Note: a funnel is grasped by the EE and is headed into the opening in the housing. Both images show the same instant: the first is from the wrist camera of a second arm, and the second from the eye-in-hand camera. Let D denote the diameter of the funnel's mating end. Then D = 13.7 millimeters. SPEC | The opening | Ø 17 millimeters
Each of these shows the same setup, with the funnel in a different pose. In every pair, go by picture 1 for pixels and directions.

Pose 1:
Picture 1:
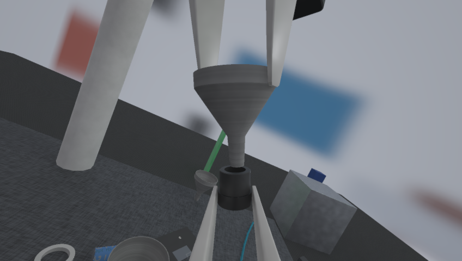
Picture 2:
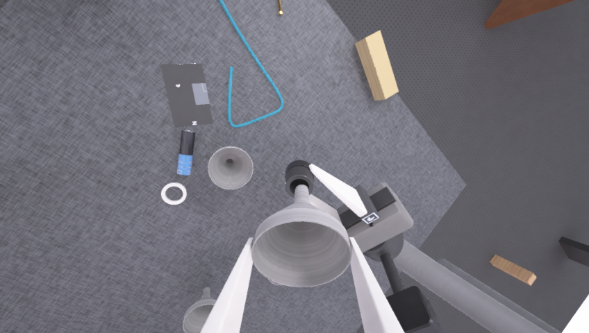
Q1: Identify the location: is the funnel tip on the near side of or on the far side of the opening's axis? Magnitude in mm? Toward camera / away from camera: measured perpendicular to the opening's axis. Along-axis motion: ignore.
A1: near side, 1.6 mm
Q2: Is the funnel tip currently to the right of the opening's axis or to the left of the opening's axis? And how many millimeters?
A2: right, 1.5 mm
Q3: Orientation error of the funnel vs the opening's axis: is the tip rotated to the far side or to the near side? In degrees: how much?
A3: far side, 2°
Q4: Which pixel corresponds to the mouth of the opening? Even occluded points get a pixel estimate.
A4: [235, 169]

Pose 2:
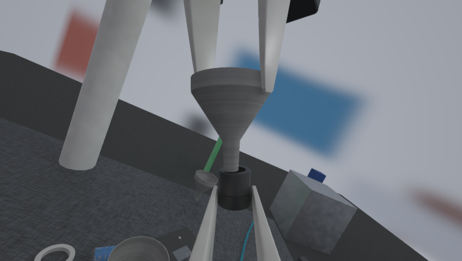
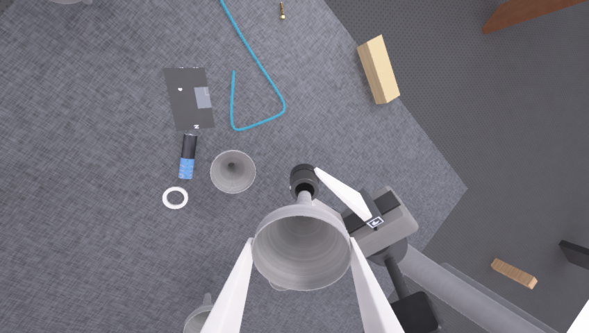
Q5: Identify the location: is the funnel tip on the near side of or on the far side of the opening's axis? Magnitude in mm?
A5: near side, 3.8 mm
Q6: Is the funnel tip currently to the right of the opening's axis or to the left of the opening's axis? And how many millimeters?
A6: left, 3.1 mm
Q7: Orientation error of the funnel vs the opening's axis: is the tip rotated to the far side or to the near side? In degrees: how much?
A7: near side, 4°
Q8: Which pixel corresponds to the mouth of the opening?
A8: [235, 169]

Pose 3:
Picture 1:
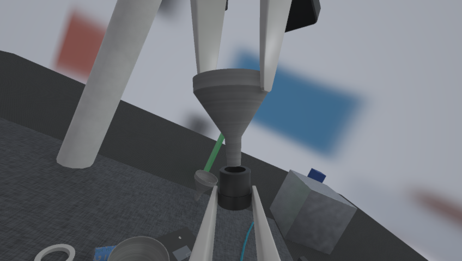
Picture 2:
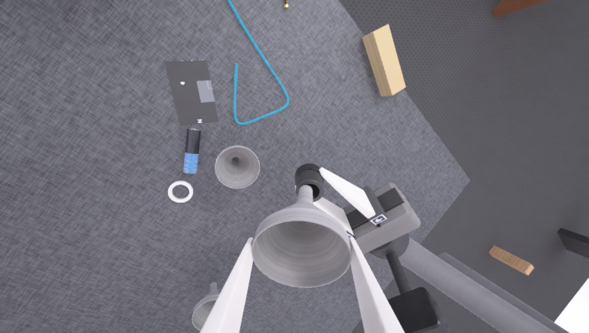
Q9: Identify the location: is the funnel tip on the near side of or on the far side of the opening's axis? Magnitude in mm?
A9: far side, 4.5 mm
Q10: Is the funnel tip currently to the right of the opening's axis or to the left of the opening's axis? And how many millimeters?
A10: left, 0.9 mm
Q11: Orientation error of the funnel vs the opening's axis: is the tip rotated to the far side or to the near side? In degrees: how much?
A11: near side, 2°
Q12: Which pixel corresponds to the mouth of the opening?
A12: [235, 169]

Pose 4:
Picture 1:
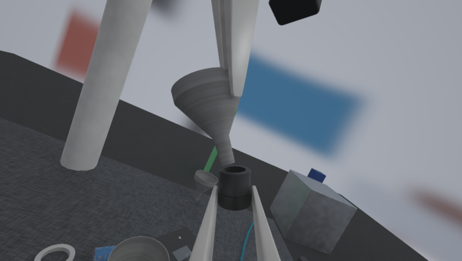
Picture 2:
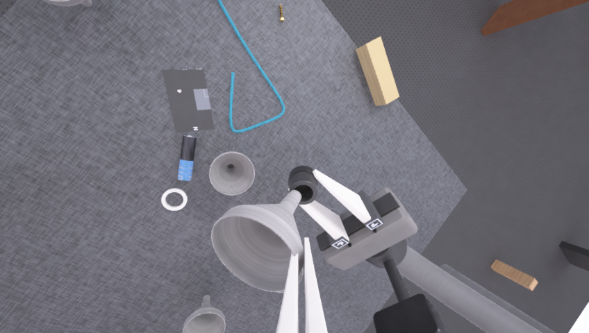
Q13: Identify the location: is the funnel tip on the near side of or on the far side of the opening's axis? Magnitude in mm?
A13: far side, 4.0 mm
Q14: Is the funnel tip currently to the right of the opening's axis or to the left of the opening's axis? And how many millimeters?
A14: left, 5.3 mm
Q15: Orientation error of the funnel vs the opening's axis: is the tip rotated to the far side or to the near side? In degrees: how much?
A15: near side, 13°
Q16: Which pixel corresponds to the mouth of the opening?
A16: [235, 169]
